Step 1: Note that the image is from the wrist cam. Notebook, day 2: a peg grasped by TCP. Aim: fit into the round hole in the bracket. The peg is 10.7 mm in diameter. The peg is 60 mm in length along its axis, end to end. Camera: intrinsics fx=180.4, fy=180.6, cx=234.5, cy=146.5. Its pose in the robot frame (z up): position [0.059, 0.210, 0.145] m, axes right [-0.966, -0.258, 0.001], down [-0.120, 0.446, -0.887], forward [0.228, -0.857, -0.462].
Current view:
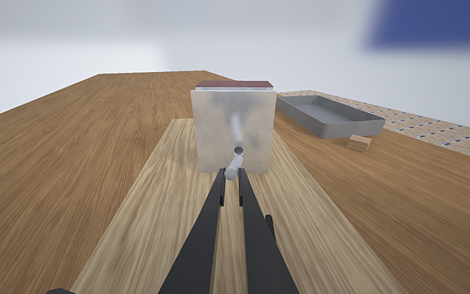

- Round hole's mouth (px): (238, 151)
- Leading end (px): (238, 159)
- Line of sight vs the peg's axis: 14°
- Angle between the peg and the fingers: 19°
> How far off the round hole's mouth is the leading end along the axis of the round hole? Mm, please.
Can't tell exactly at this size: probably 14 to 38 mm. A closer look would help.
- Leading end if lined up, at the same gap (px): (238, 159)
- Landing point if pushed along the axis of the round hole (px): (238, 151)
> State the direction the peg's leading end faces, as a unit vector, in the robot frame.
[0.11, -0.94, -0.33]
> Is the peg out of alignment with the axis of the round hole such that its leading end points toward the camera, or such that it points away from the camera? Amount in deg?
Away, 19°
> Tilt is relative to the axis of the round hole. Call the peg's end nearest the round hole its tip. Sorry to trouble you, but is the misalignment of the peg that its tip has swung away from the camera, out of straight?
Yes
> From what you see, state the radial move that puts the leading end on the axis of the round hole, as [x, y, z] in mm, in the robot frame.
[0.1, 0.0, 0.3]
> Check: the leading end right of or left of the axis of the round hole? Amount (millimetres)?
Right, 0.1 mm
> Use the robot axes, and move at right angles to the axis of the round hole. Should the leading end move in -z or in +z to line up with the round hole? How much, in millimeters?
+z, 0.3 mm
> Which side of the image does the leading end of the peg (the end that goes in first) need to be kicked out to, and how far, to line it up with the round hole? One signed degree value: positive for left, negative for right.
6°
